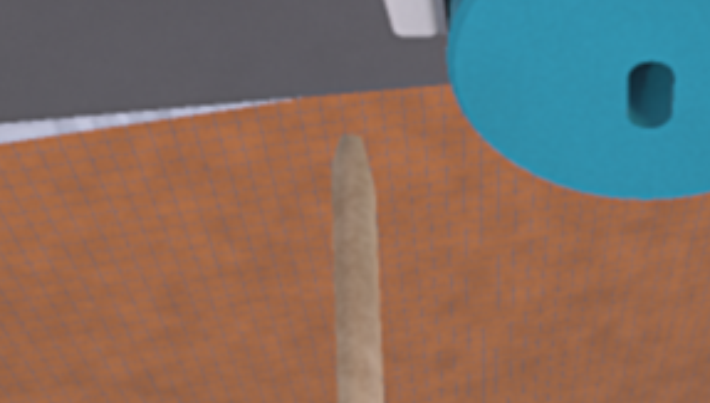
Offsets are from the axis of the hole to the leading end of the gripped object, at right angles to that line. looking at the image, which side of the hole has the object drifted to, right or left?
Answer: left
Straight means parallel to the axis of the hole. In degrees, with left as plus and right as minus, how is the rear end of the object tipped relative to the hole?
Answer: -6°
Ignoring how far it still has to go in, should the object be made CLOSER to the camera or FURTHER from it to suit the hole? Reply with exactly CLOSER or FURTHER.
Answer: CLOSER
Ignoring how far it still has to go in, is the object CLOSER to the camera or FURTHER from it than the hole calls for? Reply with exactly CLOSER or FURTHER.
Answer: FURTHER
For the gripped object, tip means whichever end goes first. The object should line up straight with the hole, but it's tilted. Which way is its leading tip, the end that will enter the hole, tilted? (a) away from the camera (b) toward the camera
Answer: b
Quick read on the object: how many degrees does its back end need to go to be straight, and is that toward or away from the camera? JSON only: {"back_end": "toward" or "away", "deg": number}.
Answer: {"back_end": "toward", "deg": 12}
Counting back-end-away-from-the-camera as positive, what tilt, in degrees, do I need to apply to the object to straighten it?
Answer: -12 degrees
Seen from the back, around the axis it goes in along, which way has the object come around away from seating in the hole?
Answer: Clockwise
